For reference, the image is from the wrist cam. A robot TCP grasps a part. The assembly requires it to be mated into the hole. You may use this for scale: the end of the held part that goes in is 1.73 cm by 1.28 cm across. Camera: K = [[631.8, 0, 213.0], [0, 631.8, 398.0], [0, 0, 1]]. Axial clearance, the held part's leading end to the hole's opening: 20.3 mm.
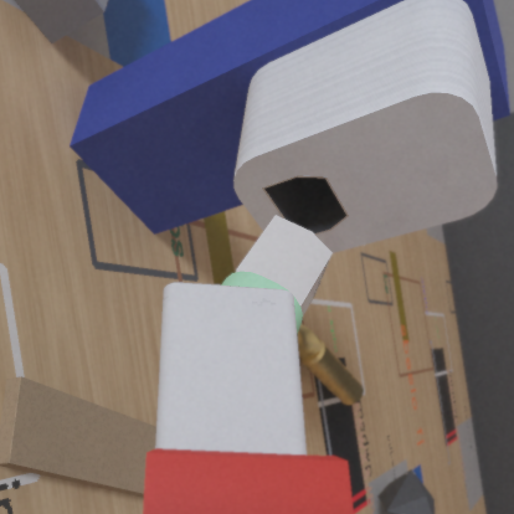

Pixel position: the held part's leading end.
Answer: (295, 260)

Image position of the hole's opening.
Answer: (308, 206)

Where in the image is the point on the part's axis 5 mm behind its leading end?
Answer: (285, 275)

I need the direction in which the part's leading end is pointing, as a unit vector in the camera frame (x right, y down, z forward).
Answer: [0.46, -0.72, 0.52]

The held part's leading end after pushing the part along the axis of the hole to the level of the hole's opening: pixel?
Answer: (302, 184)

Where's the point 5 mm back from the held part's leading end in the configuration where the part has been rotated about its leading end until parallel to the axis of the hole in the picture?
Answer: (293, 280)

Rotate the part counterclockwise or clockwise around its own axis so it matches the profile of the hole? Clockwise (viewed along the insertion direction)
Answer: counterclockwise

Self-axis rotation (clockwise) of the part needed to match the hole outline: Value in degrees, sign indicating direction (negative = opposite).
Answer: -38

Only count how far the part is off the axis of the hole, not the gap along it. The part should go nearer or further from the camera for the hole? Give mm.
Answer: Further, 6.3 mm.

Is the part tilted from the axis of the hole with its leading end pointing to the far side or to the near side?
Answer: far side

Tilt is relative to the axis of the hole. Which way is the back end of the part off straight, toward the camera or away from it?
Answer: Toward the camera, by 11°.

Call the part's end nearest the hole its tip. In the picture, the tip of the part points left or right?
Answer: right

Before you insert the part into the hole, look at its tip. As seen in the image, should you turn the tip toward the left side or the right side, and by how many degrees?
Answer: The left side, 19 degrees
